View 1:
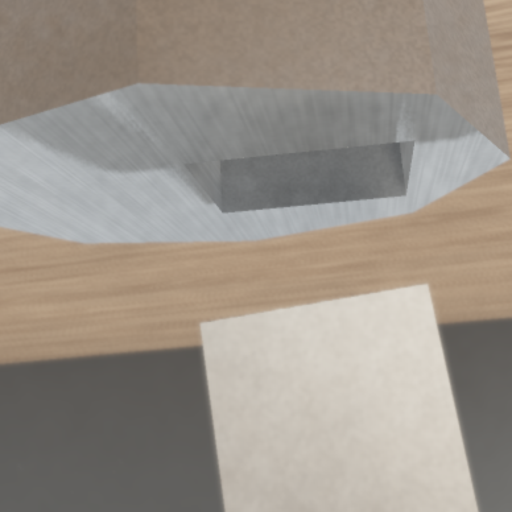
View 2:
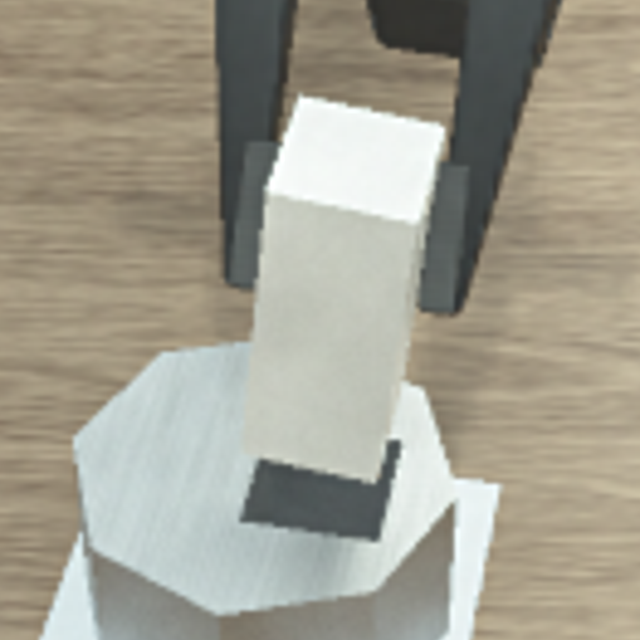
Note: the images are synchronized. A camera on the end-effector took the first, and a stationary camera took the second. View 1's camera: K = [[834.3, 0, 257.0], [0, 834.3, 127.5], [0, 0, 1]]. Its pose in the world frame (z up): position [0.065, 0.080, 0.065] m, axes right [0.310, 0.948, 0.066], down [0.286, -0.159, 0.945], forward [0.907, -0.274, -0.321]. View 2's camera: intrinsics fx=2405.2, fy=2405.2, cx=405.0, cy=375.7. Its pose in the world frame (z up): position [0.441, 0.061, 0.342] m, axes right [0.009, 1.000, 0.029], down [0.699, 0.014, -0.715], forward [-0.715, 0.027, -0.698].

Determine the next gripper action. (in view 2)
Swing the grasped component's back end 5° left, pivoting on its tip. Then slide it straight in.
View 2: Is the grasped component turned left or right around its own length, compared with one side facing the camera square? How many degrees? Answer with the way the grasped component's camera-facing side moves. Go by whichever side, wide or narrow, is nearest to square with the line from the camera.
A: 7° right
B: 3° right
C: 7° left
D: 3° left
C
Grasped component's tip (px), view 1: (318, 313)
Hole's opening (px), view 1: (306, 181)
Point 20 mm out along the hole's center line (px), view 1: (321, 357)
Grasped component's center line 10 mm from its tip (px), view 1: (334, 406)
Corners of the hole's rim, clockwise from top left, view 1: (183, 164), (414, 140), (406, 195), (222, 213)
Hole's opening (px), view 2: (322, 480)
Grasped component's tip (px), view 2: (322, 419)
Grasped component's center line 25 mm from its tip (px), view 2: (336, 314)
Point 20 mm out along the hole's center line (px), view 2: (323, 398)
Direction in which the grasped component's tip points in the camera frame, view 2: [-0.11, 0.69, 0.72]
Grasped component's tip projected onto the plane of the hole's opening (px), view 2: (322, 481)
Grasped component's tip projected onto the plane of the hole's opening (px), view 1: (306, 182)
